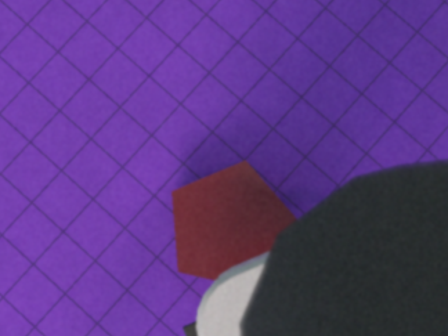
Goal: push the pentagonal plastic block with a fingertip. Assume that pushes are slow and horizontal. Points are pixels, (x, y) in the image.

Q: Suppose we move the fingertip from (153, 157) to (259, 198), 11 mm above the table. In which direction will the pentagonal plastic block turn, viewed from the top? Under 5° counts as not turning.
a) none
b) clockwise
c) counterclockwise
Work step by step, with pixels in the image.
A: In the image, it goes mostly right.
The center of mass is at (230, 227).
The push's line passes above the center of mass.
Pushing right, above the center of mass, turns it clockwise.
Answer: b
